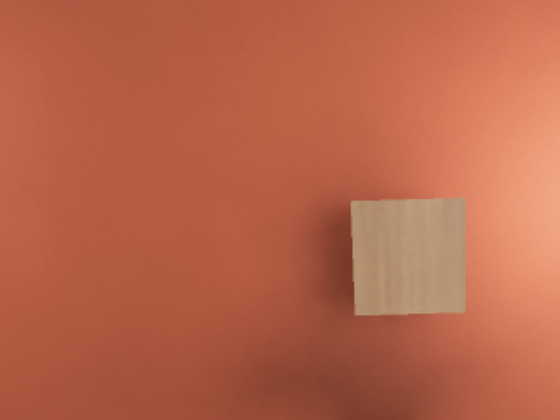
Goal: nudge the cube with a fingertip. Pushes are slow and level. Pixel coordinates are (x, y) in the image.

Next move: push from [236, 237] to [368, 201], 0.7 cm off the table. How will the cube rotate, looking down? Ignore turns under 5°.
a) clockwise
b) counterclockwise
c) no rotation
a
